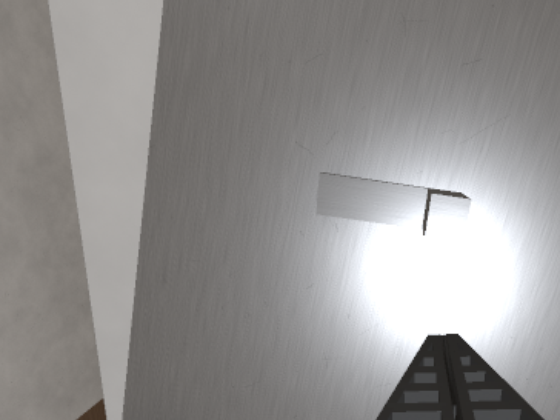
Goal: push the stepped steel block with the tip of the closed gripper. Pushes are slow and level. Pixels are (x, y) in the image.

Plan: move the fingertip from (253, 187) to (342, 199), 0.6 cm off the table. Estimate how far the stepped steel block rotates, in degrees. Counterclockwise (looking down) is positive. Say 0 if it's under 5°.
0
